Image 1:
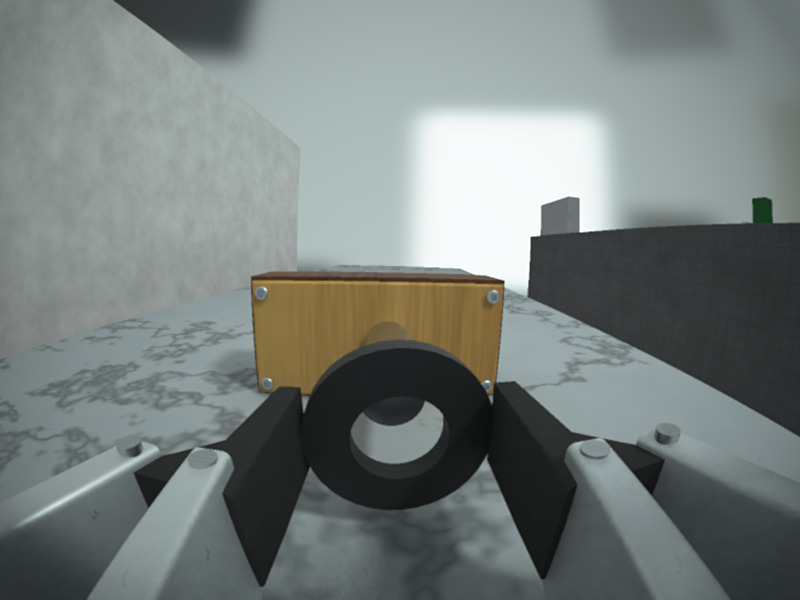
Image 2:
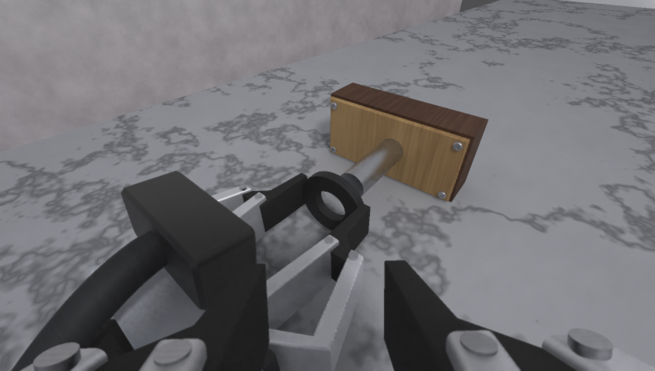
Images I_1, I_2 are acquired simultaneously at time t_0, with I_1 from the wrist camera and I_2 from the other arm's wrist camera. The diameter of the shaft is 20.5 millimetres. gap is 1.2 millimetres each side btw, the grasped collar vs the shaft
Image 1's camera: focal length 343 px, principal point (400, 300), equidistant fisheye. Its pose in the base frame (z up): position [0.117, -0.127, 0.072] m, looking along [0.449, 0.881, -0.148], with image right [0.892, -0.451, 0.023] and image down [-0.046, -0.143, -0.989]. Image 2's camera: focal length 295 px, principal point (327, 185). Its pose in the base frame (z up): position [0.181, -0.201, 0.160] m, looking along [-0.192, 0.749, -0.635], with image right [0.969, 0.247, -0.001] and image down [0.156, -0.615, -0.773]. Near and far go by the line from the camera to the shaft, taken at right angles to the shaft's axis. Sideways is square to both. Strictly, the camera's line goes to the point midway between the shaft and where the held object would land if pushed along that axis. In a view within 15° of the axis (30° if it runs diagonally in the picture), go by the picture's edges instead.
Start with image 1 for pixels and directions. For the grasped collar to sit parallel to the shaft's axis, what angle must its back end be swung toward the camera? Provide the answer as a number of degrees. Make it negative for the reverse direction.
1
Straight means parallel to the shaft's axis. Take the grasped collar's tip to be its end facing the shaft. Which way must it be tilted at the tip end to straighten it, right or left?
right
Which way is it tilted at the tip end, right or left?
left
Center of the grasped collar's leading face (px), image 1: (397, 426)
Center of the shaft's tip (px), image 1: (391, 396)
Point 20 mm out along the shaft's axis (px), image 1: (393, 430)
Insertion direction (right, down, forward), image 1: [-0.05, -0.15, 0.99]
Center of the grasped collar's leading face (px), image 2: (335, 200)
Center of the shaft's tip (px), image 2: (351, 185)
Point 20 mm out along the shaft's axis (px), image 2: (333, 201)
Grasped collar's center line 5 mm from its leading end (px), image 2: (331, 204)
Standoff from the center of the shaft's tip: 19.2 mm
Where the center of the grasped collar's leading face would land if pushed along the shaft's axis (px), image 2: (352, 185)
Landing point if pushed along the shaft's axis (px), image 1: (394, 394)
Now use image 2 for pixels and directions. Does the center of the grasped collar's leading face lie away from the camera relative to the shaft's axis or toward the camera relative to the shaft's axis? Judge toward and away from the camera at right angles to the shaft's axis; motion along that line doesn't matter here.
Toward
